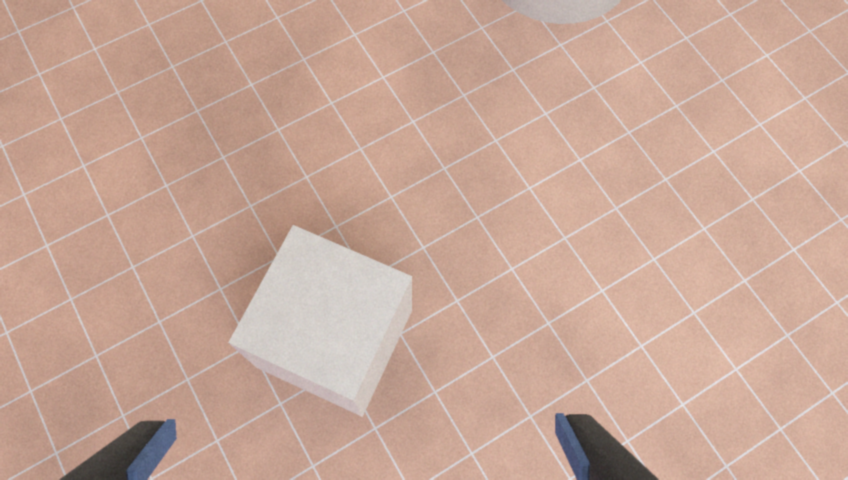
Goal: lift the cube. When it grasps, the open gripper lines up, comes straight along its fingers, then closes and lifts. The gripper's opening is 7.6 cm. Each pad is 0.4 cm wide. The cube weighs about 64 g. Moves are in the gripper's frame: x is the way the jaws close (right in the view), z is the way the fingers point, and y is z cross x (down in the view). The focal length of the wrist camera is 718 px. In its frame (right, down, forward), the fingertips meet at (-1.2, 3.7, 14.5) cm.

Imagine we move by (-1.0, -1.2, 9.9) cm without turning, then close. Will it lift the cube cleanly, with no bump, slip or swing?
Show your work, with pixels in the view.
Open fingertips: (239, 268) and (467, 266)
Their height above the table: 2.5 cm
Way in: clear.
The fingers overlap it by 2.0 cm from their tips.
Width at the pads: 4.6 cm
Once gripped, the pads press on it about 15° from head-on.
Weight: about 64 g
Center of mass: (329, 324)
The pads can hold that.
Answer: Yes.

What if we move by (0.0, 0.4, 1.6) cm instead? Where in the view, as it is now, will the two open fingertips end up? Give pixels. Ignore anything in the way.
(200, 415) and (540, 410)
